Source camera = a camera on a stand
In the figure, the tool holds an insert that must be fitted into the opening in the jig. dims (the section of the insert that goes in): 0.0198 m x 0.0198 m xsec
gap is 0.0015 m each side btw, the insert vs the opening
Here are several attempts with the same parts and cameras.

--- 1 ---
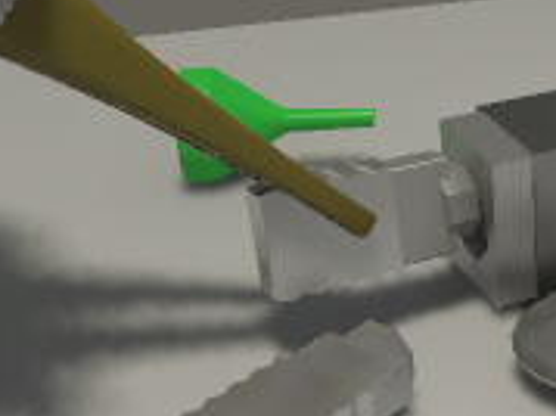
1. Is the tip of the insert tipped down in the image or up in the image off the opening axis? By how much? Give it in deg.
0°
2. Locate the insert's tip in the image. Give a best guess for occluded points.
(465, 196)

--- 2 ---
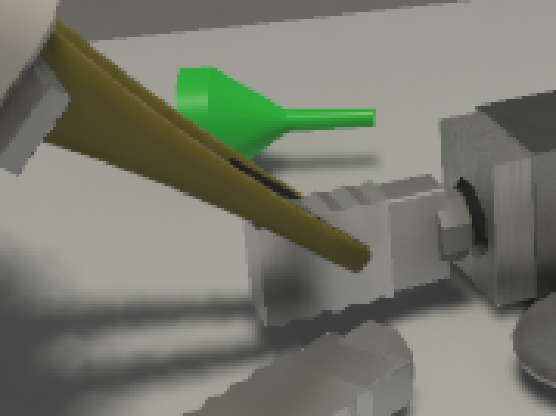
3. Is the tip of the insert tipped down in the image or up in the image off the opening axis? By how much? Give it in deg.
0°
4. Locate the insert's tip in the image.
(459, 221)

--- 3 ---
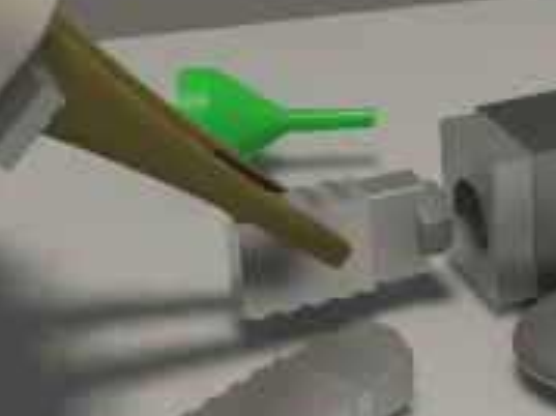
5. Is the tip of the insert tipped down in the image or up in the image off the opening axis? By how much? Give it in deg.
0°
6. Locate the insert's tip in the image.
(440, 215)

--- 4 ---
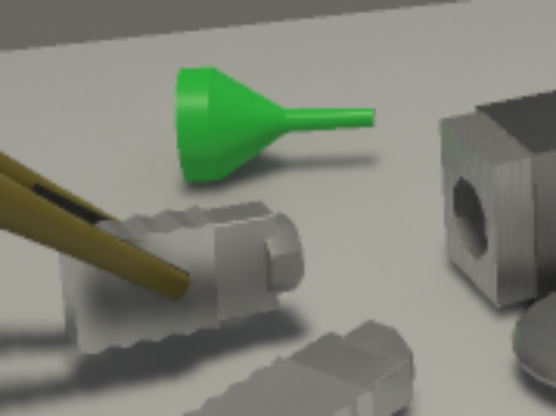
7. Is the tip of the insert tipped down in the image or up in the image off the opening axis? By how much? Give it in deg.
2° down
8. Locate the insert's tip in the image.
(290, 250)

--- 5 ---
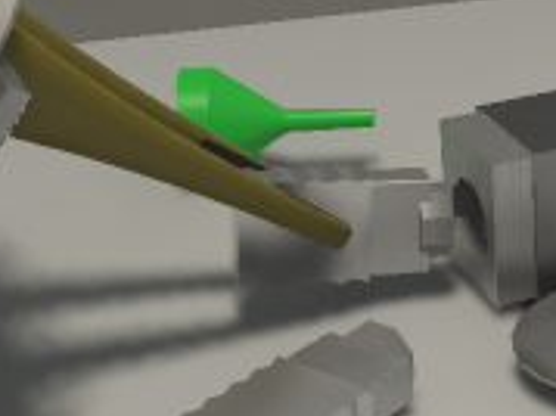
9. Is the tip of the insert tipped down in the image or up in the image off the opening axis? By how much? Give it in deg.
10° down
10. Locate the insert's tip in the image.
(446, 218)

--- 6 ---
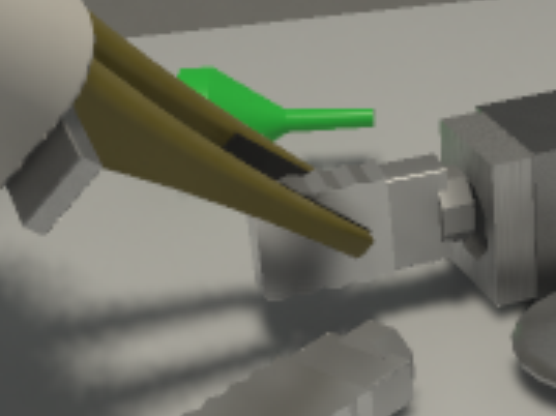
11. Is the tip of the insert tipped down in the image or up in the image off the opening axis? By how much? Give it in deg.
1° down
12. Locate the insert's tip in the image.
(464, 201)

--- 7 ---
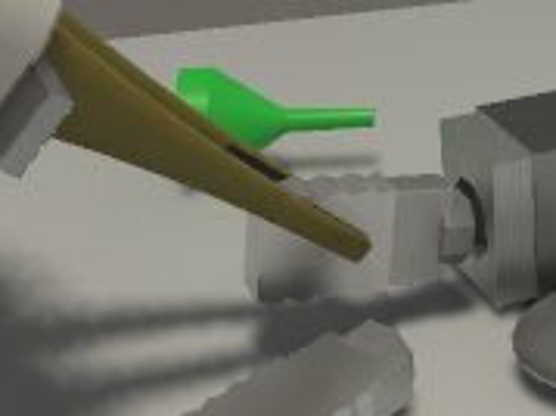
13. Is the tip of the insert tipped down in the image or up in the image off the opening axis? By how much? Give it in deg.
8° down
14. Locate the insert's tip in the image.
(461, 225)

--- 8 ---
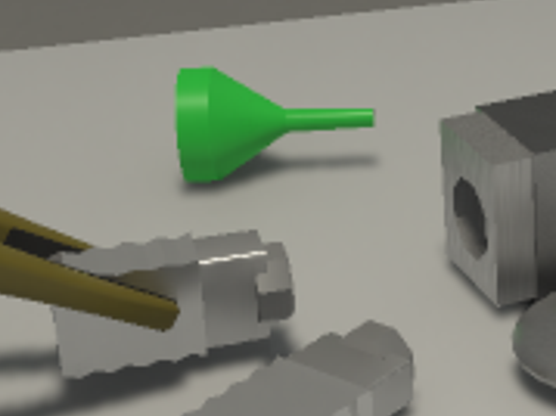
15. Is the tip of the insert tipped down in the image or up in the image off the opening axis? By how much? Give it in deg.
4° down
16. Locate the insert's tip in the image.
(287, 279)
